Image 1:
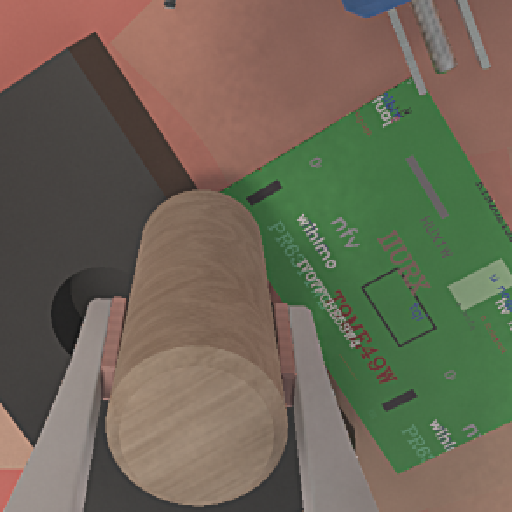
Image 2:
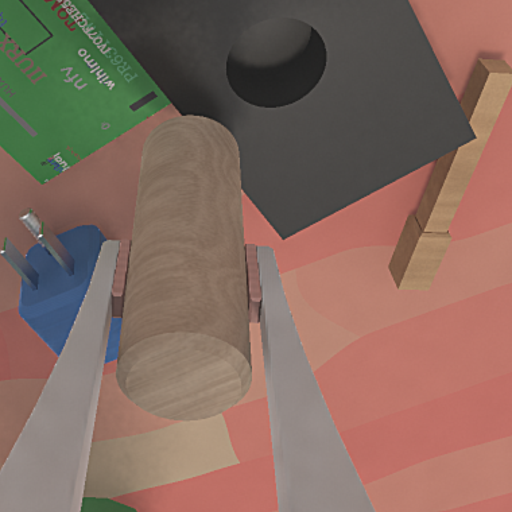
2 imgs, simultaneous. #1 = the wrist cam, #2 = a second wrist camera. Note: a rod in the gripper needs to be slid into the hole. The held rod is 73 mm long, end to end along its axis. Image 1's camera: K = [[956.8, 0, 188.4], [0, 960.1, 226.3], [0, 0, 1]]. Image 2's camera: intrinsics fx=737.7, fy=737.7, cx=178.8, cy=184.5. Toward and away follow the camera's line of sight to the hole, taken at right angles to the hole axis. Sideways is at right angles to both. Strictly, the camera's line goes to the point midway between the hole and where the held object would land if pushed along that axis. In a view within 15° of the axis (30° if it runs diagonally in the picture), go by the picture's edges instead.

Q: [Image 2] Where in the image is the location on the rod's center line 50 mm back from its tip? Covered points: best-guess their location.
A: (186, 292)
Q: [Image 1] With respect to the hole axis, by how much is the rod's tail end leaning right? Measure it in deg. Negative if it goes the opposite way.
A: 6
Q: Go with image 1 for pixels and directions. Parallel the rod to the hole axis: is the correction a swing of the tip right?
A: yes
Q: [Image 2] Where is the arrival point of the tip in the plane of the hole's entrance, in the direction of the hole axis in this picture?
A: (188, 139)
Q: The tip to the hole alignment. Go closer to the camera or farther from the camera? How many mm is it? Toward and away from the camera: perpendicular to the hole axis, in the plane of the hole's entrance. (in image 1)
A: farther, 28.1 mm
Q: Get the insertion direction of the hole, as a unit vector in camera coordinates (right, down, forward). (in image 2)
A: [-0.09, -0.62, 0.78]
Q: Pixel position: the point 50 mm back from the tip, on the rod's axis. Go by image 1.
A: (198, 356)
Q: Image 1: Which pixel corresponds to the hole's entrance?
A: (106, 320)
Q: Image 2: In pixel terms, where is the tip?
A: (190, 151)
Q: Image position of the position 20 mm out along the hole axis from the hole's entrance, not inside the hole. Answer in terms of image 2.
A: (293, 107)
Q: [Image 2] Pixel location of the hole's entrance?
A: (276, 64)
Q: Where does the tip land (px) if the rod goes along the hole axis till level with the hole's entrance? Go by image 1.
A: (205, 235)
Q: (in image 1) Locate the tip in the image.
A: (201, 244)
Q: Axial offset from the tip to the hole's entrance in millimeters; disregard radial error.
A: 5.8 mm
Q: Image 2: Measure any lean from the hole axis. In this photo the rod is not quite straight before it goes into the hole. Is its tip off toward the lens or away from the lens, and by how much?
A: Away from the lens, 2°
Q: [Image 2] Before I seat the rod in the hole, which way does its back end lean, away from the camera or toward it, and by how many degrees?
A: Toward the camera, by 2 degrees.
